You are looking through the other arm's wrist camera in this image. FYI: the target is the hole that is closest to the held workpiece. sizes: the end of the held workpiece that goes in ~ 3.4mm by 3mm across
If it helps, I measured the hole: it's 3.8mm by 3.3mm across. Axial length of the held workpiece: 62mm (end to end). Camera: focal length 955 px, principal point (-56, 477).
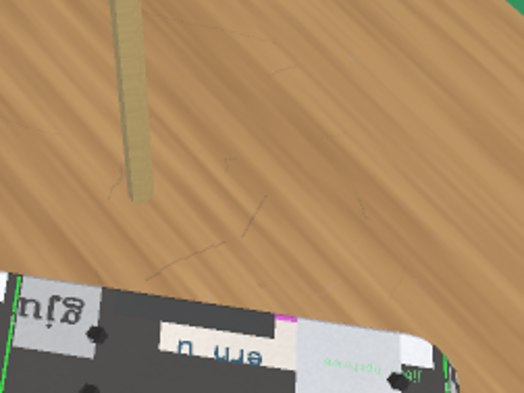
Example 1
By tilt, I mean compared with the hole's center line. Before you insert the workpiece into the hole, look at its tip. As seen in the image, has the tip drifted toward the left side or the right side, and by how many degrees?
The right side, 18.7 degrees
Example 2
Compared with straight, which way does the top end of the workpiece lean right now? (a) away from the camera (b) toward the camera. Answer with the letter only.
a
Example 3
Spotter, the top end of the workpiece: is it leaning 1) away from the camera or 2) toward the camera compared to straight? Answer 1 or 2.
1
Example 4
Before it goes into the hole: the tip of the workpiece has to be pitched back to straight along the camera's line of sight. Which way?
Away from the lens
